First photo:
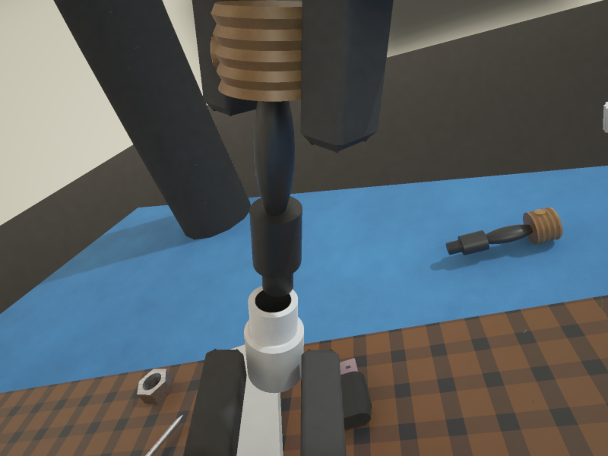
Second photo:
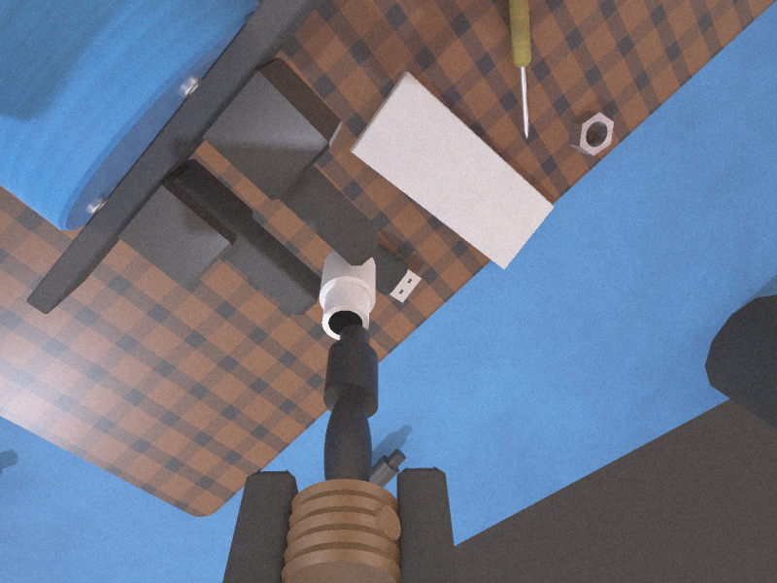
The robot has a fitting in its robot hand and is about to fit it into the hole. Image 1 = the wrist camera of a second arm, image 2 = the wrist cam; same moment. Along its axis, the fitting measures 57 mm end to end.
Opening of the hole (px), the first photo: (273, 299)
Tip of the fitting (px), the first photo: (277, 287)
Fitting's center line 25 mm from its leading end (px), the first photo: (275, 189)
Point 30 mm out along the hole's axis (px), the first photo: (269, 175)
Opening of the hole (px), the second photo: (345, 323)
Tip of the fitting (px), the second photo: (354, 335)
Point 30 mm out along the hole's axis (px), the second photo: (337, 427)
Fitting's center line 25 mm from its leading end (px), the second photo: (350, 419)
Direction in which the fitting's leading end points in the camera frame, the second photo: [-0.02, -0.60, 0.80]
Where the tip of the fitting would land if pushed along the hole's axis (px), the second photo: (354, 334)
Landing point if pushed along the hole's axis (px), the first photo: (278, 288)

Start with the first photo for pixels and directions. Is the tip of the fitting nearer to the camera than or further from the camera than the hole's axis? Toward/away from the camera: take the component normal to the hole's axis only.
Further

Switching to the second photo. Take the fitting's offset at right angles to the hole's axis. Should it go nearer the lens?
Yes
